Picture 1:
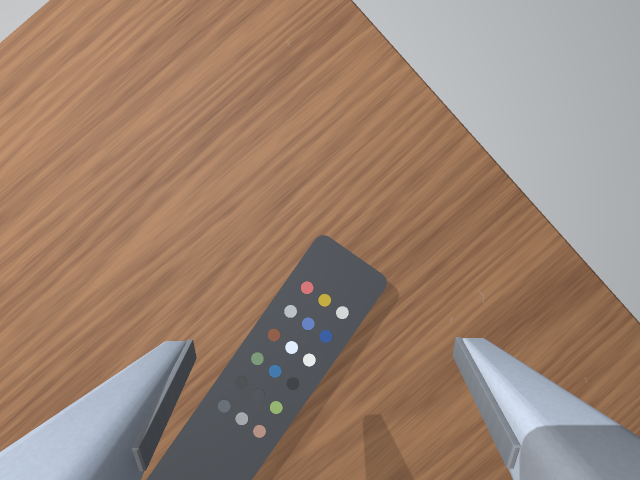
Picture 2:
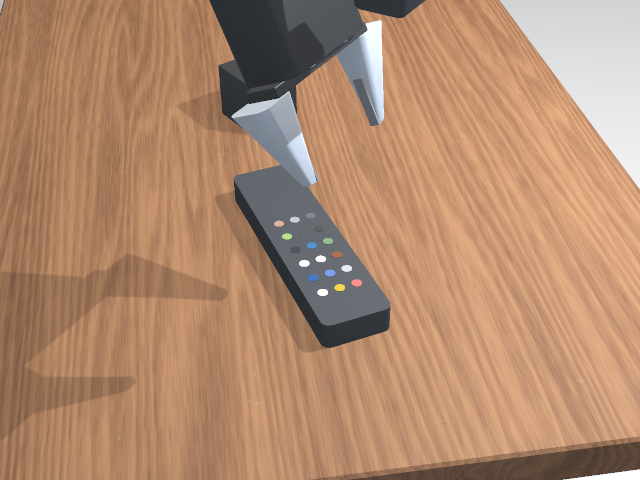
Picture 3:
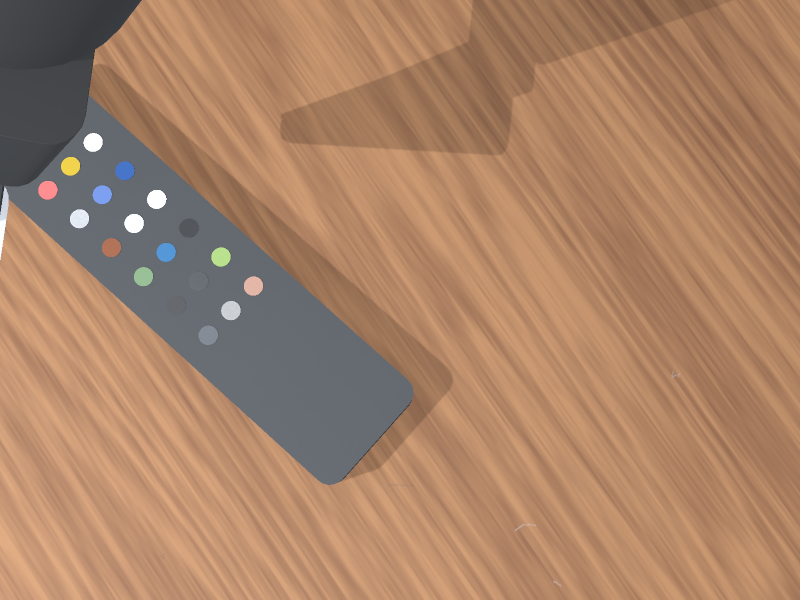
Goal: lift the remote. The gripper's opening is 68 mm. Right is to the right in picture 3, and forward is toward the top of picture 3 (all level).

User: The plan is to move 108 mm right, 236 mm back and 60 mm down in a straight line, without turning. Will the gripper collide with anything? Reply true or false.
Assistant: false
